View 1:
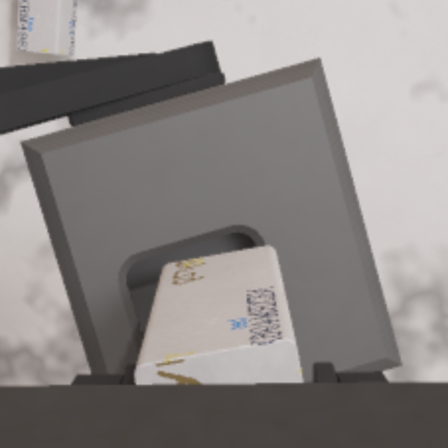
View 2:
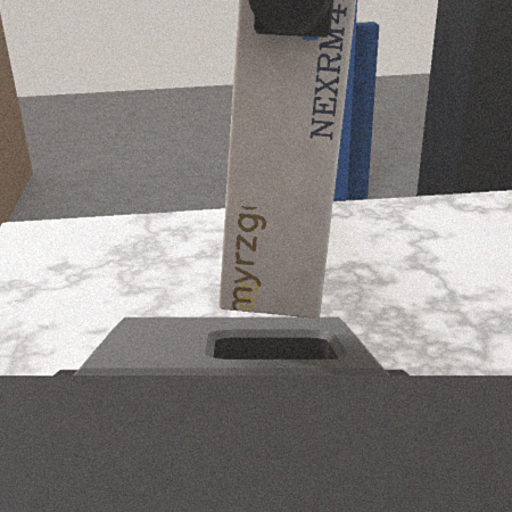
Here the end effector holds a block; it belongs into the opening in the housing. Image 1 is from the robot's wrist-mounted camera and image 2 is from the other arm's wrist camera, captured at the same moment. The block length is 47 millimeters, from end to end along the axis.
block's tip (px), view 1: [228, 309]
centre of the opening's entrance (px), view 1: [206, 312]
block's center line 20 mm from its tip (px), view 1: [228, 350]
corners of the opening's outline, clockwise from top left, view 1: [121, 266], [252, 227], [288, 356], [159, 395]
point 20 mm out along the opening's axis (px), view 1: [219, 334]
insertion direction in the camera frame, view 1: [-0.12, -0.12, 0.99]
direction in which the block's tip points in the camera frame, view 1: [-0.02, -0.22, 0.98]
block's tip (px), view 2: [270, 300]
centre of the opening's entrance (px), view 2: [273, 343]
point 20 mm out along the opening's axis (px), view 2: [275, 208]
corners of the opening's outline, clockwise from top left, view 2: [215, 331], [325, 331], [343, 357], [212, 357]
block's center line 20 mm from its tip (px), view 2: [282, 166]
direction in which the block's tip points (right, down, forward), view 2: [-0.07, 0.95, 0.31]
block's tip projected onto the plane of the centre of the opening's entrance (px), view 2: [270, 339]
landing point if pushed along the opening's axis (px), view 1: [223, 303]
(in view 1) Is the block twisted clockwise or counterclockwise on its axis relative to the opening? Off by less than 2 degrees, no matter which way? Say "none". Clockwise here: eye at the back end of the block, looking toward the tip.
clockwise
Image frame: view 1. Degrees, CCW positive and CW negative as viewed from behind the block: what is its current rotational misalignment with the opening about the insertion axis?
-5°
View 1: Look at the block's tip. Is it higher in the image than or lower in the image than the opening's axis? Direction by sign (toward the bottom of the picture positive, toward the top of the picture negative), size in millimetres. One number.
-1.1
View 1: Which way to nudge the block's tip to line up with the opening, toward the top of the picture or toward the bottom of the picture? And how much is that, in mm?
down, 1.1 mm
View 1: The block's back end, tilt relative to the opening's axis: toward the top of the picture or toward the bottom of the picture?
down
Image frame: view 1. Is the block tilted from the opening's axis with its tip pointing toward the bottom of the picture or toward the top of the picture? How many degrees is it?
up, 6 degrees
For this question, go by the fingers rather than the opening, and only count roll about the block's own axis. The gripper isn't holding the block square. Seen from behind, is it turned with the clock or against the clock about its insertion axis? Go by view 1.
It's turned against the clock.
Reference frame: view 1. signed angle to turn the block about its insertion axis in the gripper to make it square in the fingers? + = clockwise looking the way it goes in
+10°
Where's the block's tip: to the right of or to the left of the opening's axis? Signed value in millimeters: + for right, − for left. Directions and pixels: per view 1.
2.3
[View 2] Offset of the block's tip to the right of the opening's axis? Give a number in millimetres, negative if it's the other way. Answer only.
-0.5
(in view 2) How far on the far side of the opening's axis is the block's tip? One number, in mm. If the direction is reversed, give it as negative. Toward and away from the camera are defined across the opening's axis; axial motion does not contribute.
2.5
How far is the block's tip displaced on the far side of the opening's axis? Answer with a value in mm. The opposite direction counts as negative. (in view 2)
2.5
